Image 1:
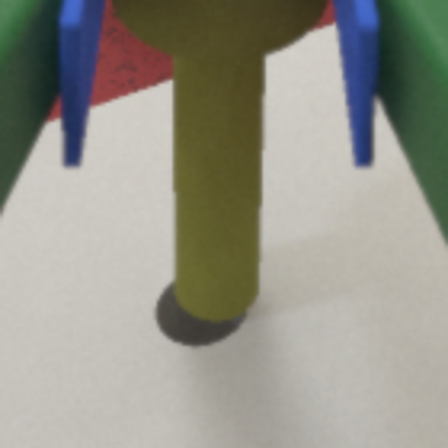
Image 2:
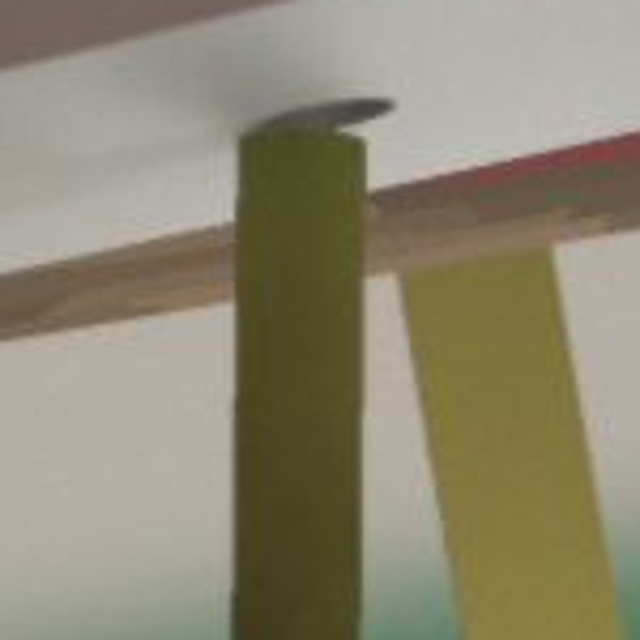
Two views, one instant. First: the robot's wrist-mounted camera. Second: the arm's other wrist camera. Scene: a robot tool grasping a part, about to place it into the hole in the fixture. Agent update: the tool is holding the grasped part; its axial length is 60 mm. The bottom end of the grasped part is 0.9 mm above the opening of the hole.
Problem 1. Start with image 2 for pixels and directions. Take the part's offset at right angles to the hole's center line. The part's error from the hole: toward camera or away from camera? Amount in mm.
Away from camera, 1.3 mm.

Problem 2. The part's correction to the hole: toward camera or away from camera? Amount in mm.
Toward camera, 1.3 mm.
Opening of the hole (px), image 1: (203, 306)
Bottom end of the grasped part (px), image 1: (216, 286)
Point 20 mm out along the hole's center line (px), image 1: (161, 158)
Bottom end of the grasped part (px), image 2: (301, 140)
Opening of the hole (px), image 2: (322, 118)
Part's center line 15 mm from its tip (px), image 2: (298, 381)
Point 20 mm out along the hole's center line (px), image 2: (380, 437)
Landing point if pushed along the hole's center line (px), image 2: (298, 126)
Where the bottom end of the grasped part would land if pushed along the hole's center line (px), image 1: (218, 292)

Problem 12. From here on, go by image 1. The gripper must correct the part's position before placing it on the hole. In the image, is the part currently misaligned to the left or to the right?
To the right

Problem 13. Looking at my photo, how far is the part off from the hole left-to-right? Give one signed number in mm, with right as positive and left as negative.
+1.7 mm
